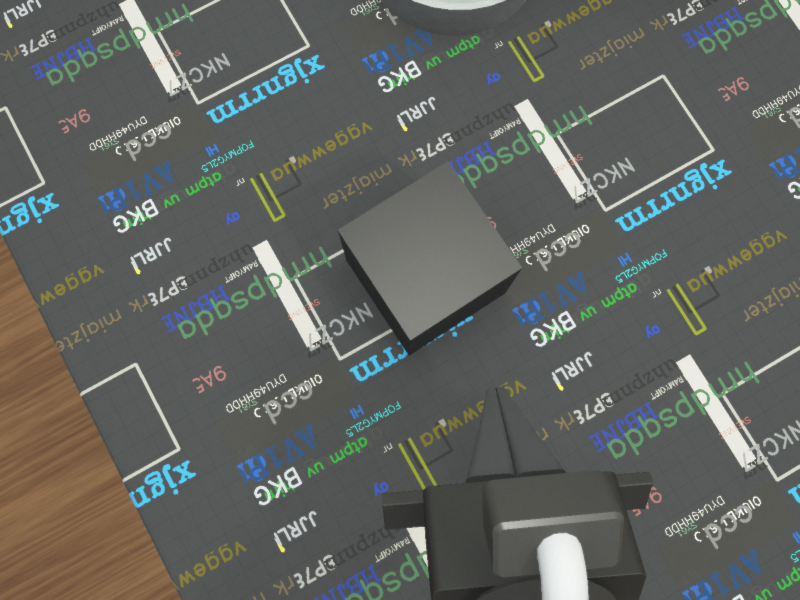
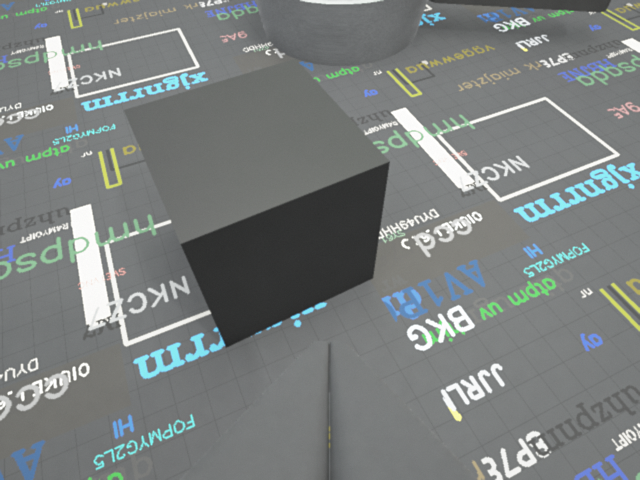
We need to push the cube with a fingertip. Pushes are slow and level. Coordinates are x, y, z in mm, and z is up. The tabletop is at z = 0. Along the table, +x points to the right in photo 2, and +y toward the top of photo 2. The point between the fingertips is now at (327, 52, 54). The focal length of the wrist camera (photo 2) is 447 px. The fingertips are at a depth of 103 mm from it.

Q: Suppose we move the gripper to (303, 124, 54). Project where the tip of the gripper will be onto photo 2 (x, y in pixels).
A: (253, 151)

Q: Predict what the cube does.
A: It slides along with almost no turn.
